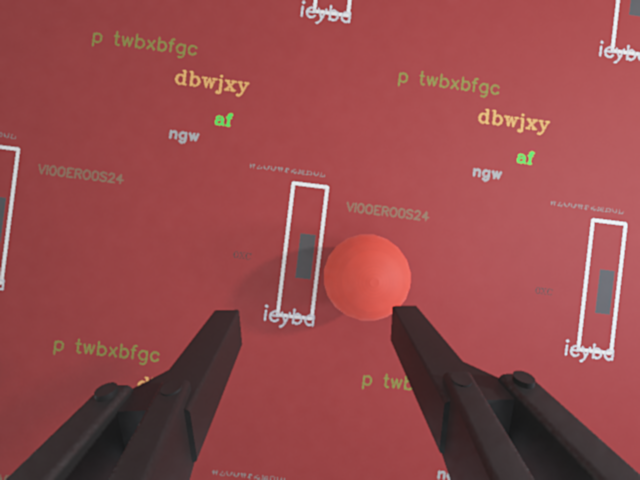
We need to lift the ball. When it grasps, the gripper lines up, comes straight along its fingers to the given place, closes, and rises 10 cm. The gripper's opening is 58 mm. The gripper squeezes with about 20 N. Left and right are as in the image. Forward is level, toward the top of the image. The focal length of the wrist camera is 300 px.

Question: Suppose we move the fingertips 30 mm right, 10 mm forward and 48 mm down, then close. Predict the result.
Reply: It slips out of the fingers as they lift.

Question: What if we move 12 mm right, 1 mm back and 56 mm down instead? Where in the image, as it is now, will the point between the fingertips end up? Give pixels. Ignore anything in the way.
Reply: (335, 300)

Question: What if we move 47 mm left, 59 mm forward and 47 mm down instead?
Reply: (228, 192)

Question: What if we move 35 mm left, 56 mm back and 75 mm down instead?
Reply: (259, 381)

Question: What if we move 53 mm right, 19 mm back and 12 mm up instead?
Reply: (468, 390)
